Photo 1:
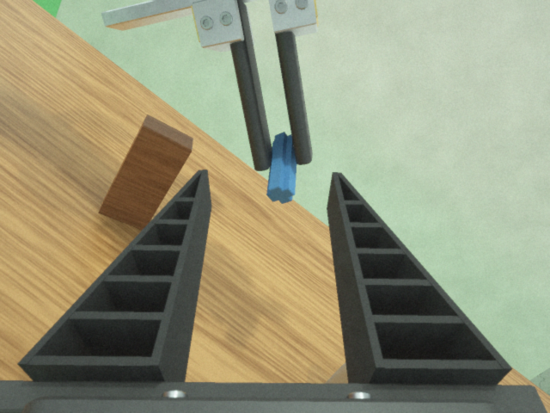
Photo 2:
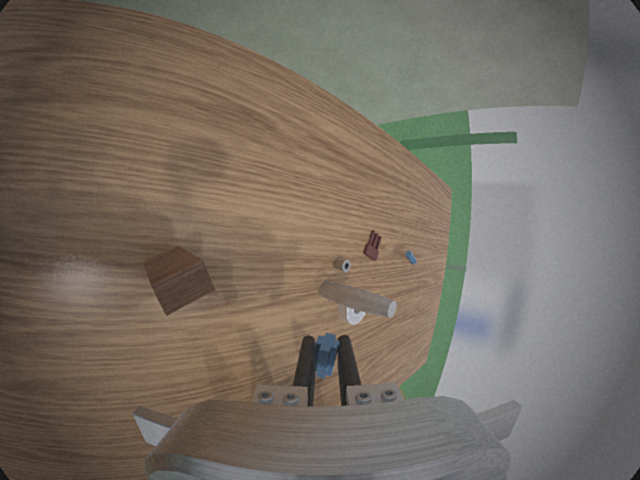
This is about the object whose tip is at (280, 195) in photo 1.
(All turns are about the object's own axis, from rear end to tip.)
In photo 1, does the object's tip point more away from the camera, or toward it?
toward

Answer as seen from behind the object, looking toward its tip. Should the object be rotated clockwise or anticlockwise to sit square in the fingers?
anticlockwise

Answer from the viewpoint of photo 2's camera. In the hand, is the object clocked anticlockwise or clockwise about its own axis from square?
clockwise
